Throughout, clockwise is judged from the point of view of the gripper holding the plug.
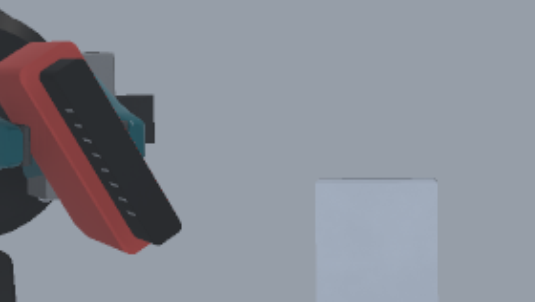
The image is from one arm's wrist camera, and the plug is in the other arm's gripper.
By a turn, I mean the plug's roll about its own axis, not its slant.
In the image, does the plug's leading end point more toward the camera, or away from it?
Toward
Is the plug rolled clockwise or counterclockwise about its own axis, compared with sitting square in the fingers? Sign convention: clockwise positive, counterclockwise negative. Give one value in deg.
+30
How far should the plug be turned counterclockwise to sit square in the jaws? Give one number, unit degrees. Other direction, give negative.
+30
